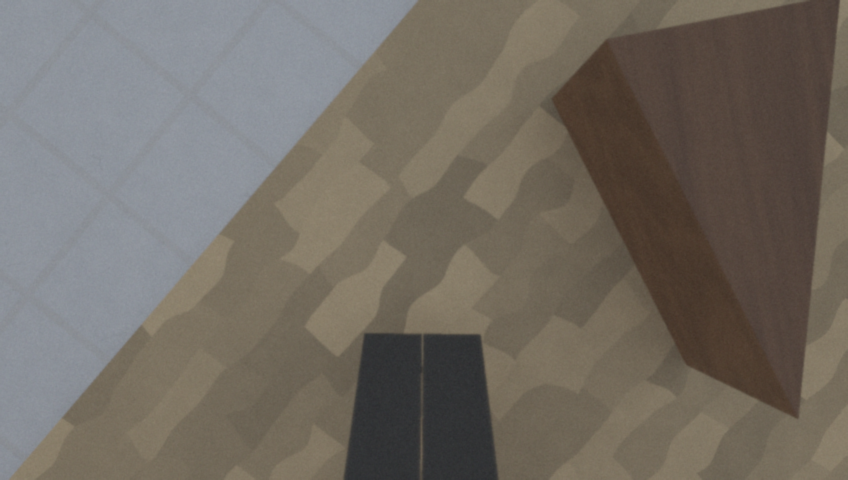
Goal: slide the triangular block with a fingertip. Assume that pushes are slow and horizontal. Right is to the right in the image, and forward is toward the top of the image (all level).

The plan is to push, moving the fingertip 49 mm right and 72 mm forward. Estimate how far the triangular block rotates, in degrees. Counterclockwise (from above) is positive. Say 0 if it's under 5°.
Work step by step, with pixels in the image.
The push goes from [422, 350] to [660, 5].
In the image, it goes mostly up.
The center of mass is at [690, 166].
The push's line passes left of the center of mass.
Pushing up, left of the center of mass, turns it clockwise.
Answer: -37
